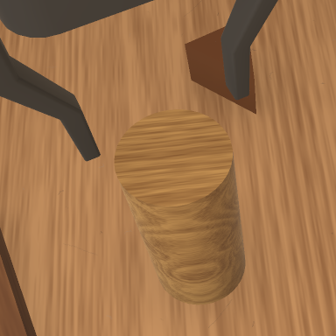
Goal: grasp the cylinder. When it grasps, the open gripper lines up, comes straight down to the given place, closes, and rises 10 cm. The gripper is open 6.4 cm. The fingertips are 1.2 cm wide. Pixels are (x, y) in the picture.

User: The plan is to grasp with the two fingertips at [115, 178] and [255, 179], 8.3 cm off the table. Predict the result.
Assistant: It's held firmly, and lifts cleanly.
